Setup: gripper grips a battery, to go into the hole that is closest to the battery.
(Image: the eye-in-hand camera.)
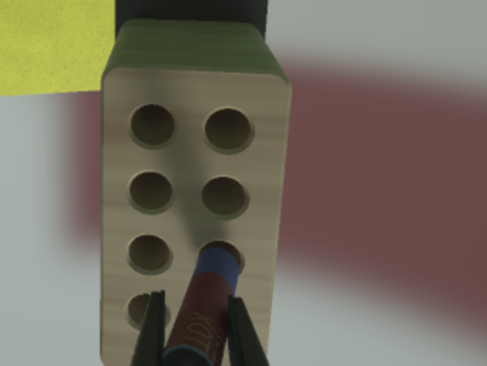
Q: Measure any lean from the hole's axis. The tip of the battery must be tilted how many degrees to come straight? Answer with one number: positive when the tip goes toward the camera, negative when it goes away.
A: +16°

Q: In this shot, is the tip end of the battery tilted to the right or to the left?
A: It's tilted to the right.

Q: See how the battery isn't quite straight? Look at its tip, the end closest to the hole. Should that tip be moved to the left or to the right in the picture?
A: Left
